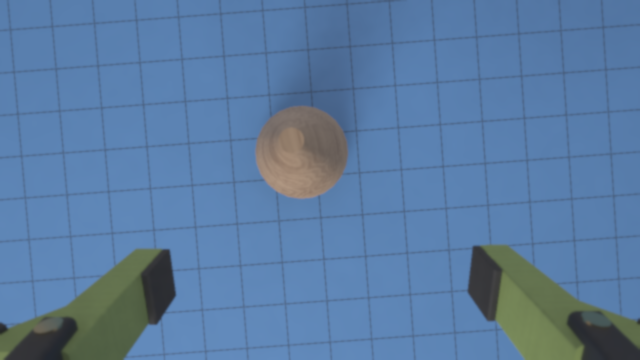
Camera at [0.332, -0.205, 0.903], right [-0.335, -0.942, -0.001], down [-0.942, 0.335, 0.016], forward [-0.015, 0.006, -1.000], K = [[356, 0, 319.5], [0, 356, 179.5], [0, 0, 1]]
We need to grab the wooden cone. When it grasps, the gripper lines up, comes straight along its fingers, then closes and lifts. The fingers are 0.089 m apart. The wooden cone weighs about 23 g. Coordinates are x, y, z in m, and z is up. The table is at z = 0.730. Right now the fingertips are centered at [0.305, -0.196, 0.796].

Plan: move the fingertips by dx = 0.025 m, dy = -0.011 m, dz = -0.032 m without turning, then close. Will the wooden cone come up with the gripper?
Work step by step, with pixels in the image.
Open fingertips: [213, 180] and [441, 178]
Their height above the table: 0.034 m
Way in: clear.
The fingers overlap it by 0.011 m from their tips.
They only catch its edge, so the first finger pushes it aside.
Answer: No.

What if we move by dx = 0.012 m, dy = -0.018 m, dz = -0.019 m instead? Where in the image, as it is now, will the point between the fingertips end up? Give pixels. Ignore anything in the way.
[356, 207]

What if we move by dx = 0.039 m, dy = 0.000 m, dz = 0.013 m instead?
[272, 146]

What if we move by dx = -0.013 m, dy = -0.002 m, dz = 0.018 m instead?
[348, 335]
